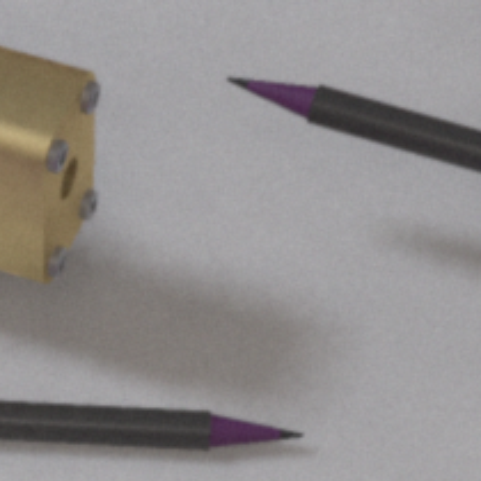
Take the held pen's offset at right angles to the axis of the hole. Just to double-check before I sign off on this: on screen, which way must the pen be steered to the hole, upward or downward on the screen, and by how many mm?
Downward, 29.0 mm

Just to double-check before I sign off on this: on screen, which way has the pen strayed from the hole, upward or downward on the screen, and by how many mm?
Upward, 29.0 mm

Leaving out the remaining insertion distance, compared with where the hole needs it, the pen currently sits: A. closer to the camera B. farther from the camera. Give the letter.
B

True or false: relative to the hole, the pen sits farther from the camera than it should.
True
